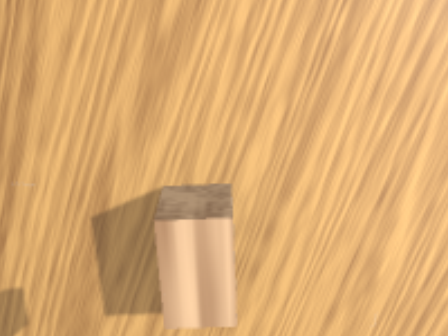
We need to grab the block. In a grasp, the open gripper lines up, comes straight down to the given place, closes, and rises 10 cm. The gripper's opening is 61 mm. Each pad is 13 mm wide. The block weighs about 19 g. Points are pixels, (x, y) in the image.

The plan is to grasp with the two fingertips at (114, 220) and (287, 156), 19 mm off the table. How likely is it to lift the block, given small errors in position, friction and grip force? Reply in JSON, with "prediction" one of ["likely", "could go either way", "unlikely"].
{"prediction": "unlikely"}
